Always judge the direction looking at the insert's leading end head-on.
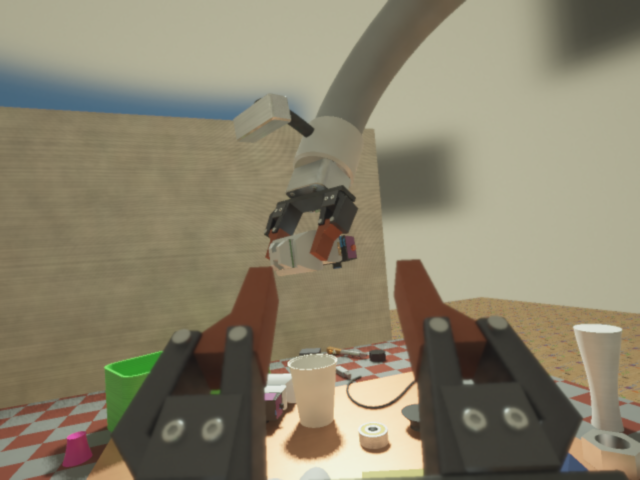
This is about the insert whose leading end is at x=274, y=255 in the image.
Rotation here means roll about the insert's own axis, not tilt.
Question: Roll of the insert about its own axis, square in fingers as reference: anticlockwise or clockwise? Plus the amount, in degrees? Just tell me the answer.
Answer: Anticlockwise, 4°
